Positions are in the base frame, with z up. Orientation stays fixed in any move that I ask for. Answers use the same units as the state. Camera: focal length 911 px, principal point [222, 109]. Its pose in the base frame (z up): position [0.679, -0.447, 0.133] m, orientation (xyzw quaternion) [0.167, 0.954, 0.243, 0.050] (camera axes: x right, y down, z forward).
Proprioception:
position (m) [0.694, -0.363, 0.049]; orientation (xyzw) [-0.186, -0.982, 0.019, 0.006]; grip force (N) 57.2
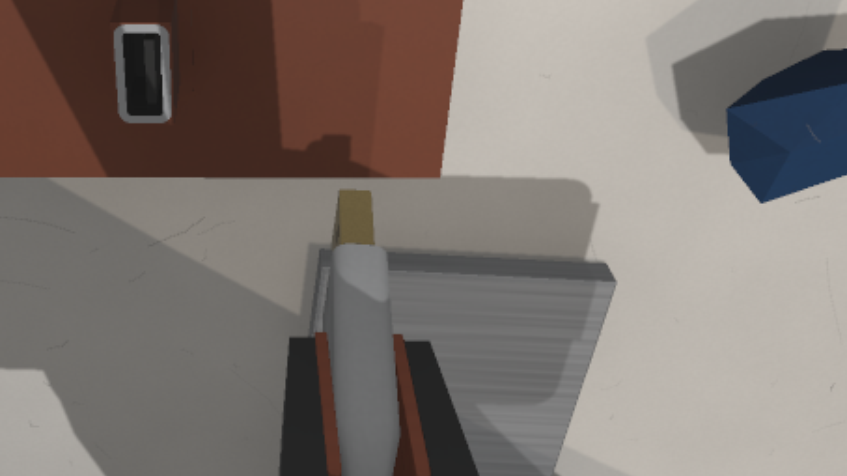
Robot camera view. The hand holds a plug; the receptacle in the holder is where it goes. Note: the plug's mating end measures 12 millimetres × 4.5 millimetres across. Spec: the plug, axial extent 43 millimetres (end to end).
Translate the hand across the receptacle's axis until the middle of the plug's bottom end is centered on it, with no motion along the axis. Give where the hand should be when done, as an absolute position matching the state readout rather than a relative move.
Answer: [0.714, -0.393, 0.049]
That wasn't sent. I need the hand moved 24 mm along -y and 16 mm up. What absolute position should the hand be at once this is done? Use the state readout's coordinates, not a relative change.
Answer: [0.694, -0.387, 0.065]
